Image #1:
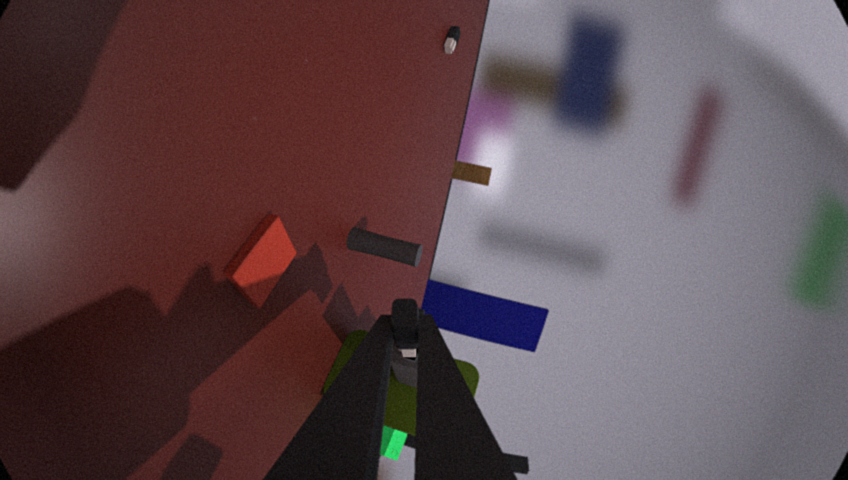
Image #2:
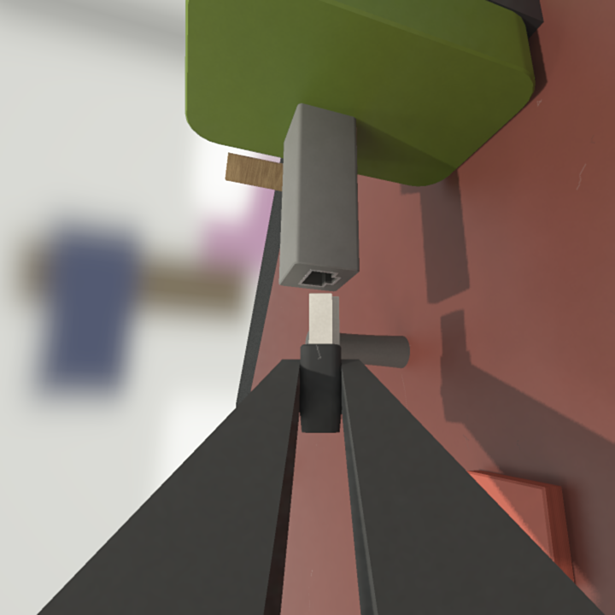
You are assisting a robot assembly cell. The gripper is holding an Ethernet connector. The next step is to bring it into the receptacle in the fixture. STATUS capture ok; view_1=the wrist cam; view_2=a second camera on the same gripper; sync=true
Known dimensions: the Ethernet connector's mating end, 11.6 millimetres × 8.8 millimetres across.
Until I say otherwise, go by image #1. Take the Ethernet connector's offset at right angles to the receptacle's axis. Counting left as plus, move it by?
-1 mm
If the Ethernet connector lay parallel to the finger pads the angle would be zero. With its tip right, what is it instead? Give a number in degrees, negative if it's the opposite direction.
0.0
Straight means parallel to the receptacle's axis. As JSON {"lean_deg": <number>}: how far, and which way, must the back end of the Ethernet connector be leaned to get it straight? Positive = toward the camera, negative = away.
{"lean_deg": 2.4}
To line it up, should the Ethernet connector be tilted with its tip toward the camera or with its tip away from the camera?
Tilt it 2.4° with its tip away from the camera.
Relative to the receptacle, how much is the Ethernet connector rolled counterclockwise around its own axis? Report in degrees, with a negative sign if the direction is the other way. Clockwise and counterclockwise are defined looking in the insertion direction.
18.7
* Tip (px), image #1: (409, 346)
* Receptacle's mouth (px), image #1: (412, 348)
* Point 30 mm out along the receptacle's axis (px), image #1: (409, 328)
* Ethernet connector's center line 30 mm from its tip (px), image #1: (405, 321)
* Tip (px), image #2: (320, 298)
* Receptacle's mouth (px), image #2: (317, 278)
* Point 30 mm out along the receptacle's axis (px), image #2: (316, 375)
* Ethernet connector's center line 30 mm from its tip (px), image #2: (320, 399)
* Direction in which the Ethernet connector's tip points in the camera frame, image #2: [0.00, -0.97, 0.23]
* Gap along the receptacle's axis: 7 mm
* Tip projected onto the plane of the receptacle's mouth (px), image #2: (320, 277)
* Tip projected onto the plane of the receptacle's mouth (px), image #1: (410, 350)
